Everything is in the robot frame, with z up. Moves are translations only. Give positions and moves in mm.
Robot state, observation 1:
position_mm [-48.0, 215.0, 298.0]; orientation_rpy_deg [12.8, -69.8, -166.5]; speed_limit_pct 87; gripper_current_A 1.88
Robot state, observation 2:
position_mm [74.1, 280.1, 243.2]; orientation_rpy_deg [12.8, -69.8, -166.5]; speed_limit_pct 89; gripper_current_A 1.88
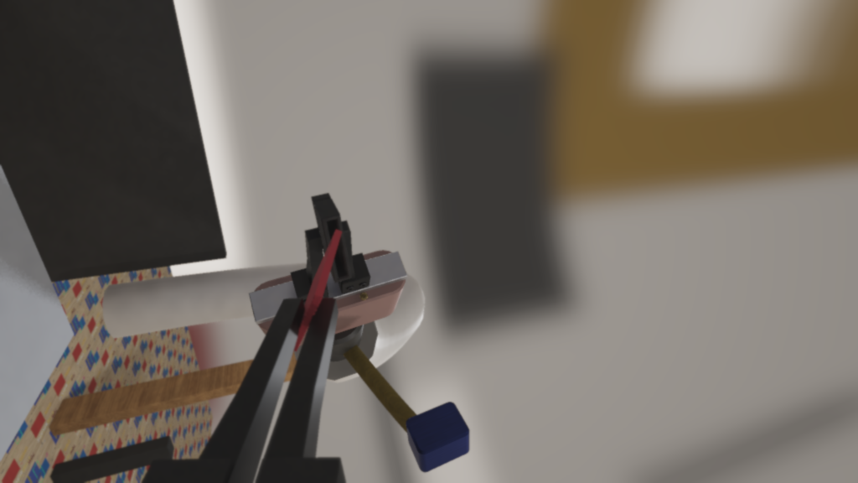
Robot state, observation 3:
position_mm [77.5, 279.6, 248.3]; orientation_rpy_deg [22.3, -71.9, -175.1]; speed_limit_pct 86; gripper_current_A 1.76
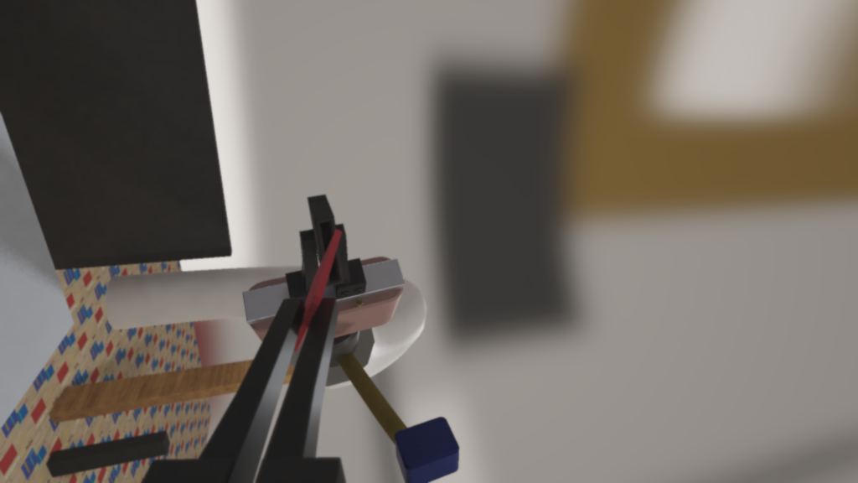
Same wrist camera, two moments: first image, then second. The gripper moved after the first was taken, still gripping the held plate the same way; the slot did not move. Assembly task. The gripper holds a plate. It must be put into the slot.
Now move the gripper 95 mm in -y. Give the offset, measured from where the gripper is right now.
[0.0, -95.0, 0.0]
